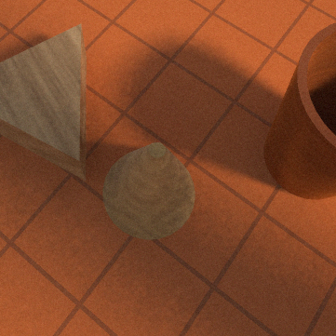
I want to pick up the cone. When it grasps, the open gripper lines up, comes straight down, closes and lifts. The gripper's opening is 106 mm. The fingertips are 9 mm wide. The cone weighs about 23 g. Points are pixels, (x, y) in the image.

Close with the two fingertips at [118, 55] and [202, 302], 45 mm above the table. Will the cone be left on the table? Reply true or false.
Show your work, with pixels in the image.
Way in: clear.
The fingers overlap it by 15 mm from their tips.
Width at the pads: 15 mm
Once gripped, the pads press on it about 20° from head-on.
Weight: about 23 g
Center of mass: [150, 182], 0 mm horizontally from the middle of where it's gripped
The pads can hold that.
Answer: false
